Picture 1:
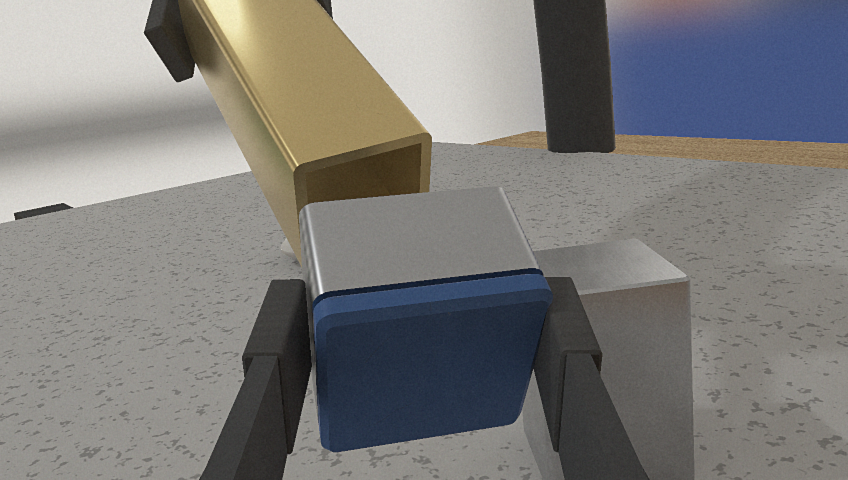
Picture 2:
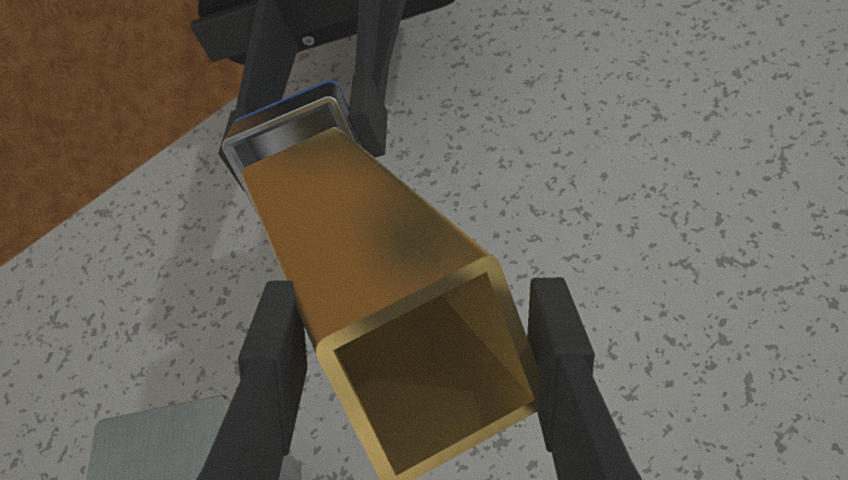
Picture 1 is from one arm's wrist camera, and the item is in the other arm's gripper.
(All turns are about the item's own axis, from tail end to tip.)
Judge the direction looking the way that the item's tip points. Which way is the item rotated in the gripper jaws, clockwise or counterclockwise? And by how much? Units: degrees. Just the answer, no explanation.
Counterclockwise, 21°
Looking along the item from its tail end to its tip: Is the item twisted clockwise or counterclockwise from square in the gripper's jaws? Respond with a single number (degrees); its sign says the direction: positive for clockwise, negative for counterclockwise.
-21
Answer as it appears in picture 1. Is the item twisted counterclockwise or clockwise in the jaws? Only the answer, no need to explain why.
Clockwise
